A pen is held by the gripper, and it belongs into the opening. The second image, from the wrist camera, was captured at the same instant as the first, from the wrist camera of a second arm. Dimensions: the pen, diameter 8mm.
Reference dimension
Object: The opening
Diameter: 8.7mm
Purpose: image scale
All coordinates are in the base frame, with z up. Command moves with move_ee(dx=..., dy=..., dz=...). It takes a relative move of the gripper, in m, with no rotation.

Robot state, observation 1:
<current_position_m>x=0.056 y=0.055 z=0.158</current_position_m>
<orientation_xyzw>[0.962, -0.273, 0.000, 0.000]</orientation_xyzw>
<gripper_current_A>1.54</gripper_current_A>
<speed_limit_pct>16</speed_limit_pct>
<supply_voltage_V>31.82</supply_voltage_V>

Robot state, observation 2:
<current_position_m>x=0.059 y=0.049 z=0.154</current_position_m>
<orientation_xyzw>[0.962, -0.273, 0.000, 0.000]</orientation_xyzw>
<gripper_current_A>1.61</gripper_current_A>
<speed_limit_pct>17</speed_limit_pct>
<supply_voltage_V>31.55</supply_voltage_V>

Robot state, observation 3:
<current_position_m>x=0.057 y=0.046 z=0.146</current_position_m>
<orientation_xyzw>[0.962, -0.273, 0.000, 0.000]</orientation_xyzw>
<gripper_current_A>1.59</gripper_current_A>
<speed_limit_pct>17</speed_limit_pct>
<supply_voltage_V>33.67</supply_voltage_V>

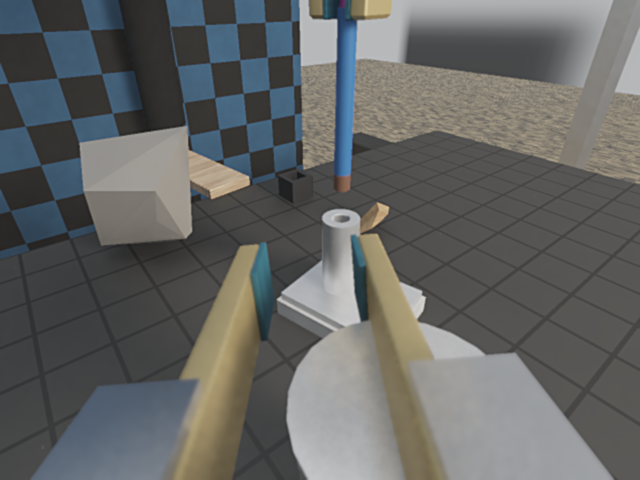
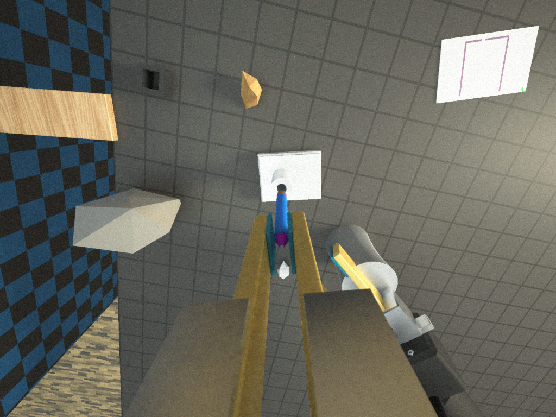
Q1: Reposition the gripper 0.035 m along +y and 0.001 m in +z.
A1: move_ee(dx=0.000, dy=0.035, dz=0.001)
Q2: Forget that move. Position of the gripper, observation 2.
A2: x=0.059 y=0.049 z=0.154
